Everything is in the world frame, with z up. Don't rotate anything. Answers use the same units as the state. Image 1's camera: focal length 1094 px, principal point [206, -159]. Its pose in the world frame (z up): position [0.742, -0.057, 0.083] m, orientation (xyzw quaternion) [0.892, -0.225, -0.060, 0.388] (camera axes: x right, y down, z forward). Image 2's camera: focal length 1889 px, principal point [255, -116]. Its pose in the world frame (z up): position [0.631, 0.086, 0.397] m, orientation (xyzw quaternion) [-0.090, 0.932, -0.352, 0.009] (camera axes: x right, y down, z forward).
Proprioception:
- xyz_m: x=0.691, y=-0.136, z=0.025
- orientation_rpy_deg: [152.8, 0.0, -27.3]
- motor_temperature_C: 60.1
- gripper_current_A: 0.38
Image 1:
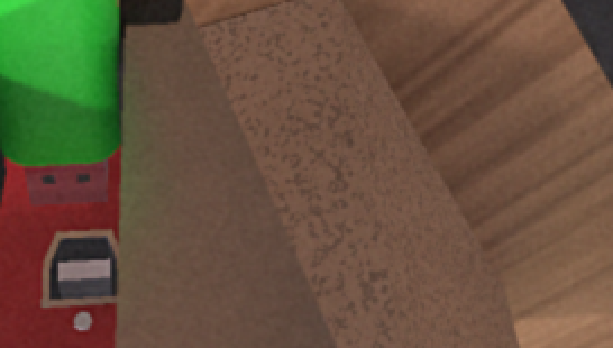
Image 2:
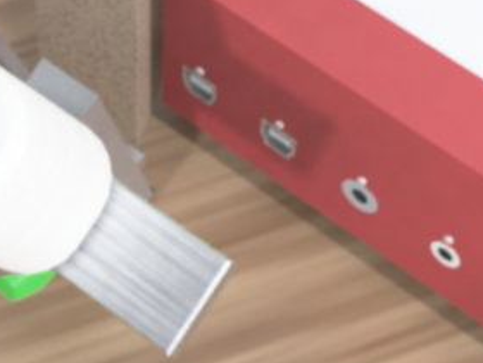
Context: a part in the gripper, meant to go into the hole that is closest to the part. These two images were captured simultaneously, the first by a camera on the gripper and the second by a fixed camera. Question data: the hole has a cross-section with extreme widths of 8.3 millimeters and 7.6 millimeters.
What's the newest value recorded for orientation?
[152.8, 0.0, -27.3]
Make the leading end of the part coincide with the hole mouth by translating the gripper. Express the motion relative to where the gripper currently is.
x=-0.011, y=-0.022, z=0.000
